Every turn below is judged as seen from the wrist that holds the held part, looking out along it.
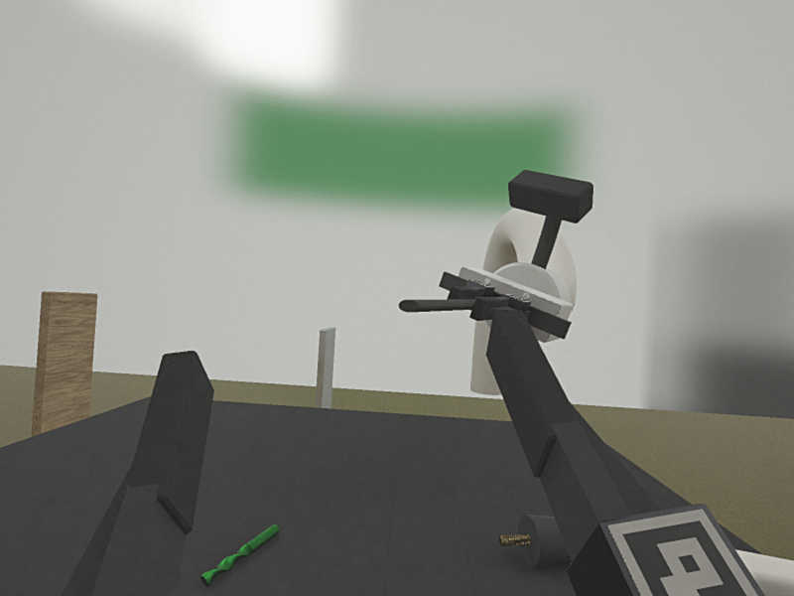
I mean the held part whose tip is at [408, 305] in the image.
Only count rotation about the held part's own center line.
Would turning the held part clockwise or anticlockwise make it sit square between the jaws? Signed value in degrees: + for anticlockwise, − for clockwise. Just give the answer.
19
